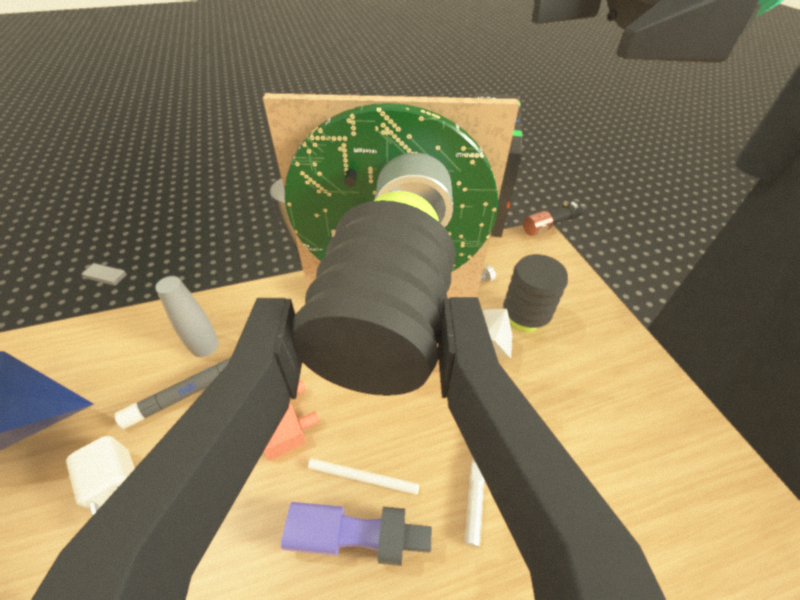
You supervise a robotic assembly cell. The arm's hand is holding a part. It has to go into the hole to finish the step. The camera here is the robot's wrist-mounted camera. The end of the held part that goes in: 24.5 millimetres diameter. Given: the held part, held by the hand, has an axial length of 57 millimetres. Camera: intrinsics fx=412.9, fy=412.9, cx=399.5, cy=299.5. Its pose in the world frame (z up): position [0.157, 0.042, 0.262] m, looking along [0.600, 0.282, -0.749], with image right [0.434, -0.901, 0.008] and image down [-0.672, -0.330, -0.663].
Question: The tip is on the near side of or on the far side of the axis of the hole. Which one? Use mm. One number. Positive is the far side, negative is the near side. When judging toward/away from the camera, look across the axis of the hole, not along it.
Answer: -14.1
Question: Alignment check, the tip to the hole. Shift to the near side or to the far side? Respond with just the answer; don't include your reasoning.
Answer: far side
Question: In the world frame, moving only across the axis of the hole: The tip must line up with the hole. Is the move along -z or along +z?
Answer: -z
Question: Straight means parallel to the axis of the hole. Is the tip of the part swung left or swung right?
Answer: It's swung right.
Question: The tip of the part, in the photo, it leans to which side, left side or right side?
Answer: right
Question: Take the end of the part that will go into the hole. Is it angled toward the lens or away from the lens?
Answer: Toward the lens
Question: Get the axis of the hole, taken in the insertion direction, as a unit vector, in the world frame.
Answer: [0.91, 0.41, 0.00]
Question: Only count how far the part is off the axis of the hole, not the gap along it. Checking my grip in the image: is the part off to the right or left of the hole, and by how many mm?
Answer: Left, 3.6 mm
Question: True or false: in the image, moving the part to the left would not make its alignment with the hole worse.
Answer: False
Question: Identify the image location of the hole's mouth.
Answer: (413, 210)
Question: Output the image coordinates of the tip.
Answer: (403, 220)
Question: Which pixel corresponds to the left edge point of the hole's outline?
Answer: (381, 209)
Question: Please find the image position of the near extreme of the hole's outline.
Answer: (414, 182)
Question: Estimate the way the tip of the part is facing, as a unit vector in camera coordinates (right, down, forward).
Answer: [0.20, -0.75, 0.63]
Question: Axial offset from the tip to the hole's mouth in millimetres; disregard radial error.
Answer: 25.1 mm
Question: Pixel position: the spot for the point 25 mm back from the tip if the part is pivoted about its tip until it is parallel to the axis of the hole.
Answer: (401, 271)
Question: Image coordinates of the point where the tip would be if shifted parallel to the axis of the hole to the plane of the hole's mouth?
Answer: (405, 179)
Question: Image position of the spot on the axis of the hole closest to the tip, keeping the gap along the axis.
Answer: (412, 251)
